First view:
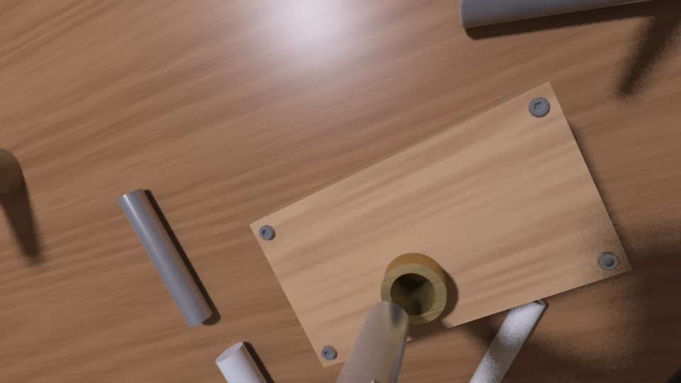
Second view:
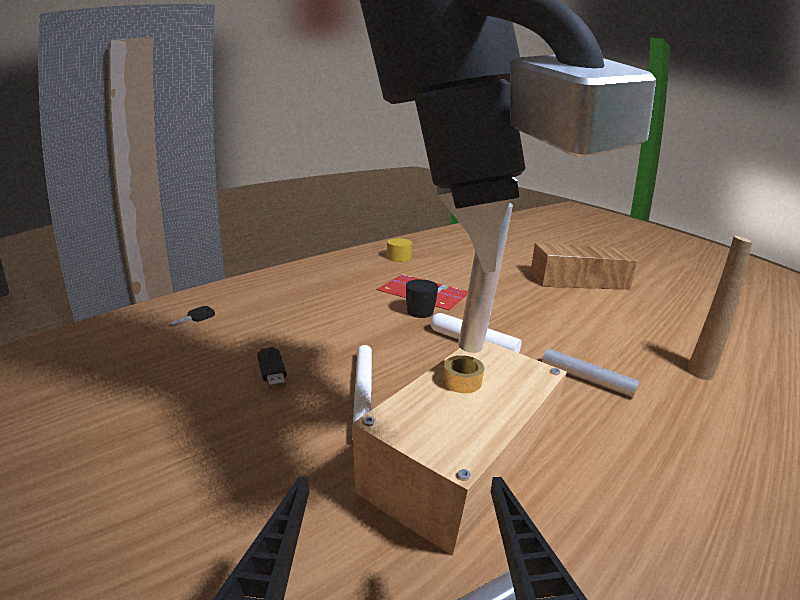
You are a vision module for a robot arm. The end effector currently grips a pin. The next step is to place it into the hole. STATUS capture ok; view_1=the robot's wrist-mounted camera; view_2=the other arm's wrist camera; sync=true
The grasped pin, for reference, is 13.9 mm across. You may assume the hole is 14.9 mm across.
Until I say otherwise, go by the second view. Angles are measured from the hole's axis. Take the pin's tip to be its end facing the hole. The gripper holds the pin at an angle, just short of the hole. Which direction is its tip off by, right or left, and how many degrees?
Left, 4 degrees
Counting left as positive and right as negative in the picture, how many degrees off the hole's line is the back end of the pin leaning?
-4°
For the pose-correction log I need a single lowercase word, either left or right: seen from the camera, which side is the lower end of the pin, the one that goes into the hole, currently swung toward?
left
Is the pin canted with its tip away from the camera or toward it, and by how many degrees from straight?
Tip away from the camera, 3°
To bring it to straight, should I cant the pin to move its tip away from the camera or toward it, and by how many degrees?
Tip toward the camera, 3°
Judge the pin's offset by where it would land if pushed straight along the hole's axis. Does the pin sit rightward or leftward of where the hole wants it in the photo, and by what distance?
Rightward, 2 mm
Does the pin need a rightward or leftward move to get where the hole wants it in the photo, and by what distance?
Leftward, 2 mm
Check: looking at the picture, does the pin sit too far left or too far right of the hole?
Too far right
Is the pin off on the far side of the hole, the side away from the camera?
Yes
